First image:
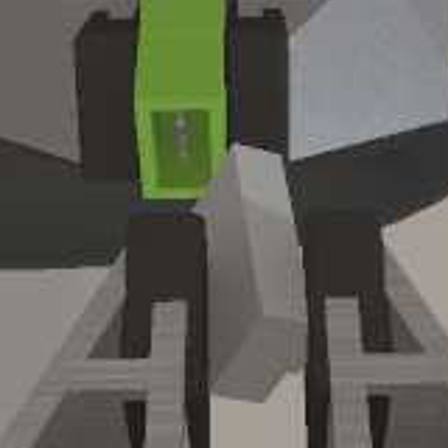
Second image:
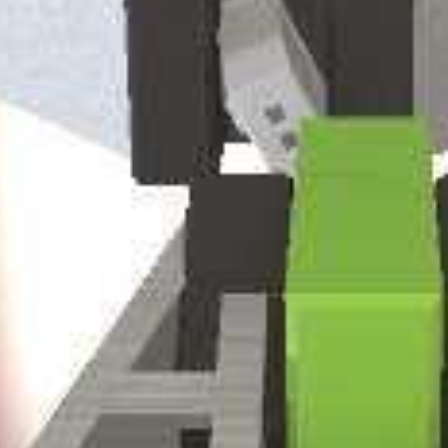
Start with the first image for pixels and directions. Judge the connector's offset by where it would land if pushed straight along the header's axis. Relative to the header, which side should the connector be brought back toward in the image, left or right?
Left
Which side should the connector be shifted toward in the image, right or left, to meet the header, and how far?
Left, 5 mm
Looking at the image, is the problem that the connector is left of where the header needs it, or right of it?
It's right of it.
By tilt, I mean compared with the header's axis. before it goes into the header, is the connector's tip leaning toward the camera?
yes
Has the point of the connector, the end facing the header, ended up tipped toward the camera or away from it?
Toward the camera
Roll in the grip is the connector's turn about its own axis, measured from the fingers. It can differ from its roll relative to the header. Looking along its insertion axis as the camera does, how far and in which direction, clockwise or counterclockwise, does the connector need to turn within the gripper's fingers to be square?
It needs to turn 26° counterclockwise in the fingers.
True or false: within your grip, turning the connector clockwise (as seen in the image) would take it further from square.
True
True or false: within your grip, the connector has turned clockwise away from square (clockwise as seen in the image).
True
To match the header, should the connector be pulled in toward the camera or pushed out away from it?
Pushed out
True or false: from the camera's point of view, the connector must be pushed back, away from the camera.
True
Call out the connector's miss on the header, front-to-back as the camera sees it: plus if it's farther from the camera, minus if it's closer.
-2 mm
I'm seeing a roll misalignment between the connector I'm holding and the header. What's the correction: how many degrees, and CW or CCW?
26° CCW
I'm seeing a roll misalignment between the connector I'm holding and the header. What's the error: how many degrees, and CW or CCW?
26° CW
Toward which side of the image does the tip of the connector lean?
Left
